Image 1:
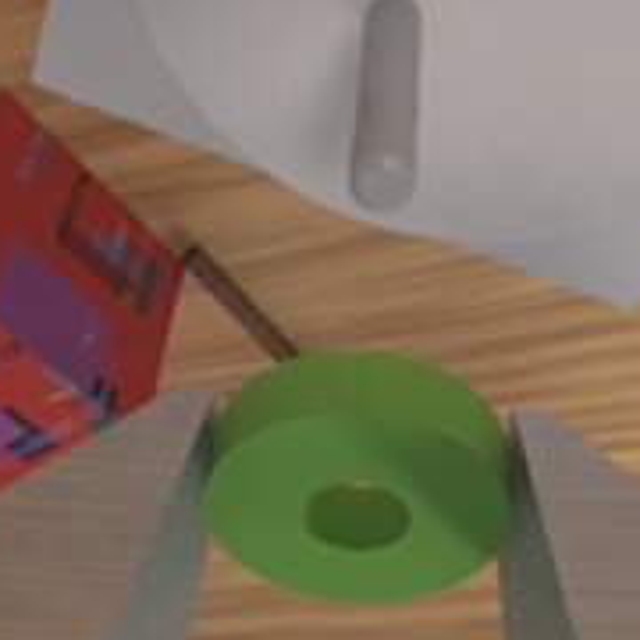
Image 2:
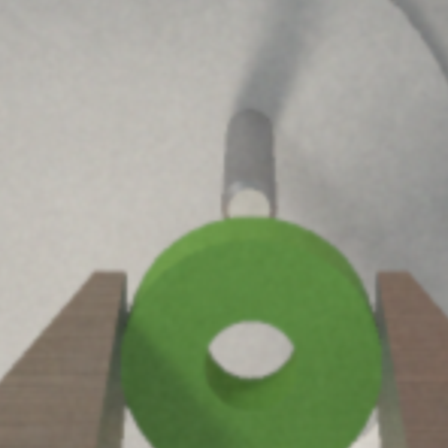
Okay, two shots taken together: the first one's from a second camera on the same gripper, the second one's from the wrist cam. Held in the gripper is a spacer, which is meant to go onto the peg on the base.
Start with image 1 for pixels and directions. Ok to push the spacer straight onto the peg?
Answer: Yes. It's lined up and straight, so slide it straight on.
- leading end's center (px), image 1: (360, 453)
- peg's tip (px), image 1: (381, 189)
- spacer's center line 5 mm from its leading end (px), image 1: (357, 496)
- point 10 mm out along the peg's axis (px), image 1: (378, 245)
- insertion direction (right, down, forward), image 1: [0.06, -0.74, 0.67]
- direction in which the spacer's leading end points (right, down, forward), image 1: [0.06, -0.74, 0.67]
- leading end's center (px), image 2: (251, 335)
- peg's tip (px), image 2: (249, 209)
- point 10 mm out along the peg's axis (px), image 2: (249, 235)
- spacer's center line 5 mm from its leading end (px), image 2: (251, 356)
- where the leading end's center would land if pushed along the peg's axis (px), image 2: (251, 210)
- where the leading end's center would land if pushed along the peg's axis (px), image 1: (379, 189)
